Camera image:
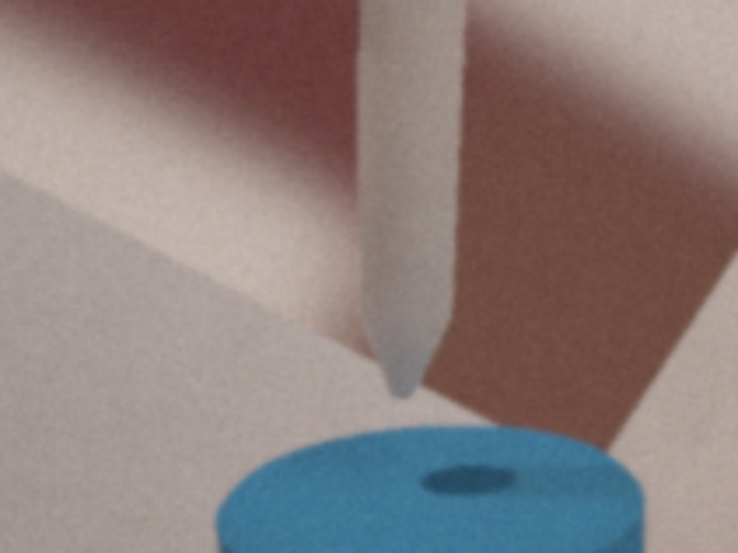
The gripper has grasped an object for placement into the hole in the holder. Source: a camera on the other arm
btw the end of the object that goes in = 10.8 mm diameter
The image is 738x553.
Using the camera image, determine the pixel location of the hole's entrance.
(468, 477)
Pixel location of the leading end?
(402, 394)
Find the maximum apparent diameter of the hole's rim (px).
95
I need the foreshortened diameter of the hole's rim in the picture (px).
32
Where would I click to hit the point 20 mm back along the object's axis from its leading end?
(406, 222)
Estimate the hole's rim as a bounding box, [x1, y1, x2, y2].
[420, 462, 515, 494]
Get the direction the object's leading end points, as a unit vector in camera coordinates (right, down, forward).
[-0.03, 0.89, 0.46]
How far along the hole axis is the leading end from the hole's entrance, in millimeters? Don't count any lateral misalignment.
10.6 mm
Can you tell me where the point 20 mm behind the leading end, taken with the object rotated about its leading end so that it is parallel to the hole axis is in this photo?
(390, 220)
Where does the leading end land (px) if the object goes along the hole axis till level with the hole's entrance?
(407, 479)
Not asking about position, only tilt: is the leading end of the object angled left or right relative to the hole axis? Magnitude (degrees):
5 degrees left
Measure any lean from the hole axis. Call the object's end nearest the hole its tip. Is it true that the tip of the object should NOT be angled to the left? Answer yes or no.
yes
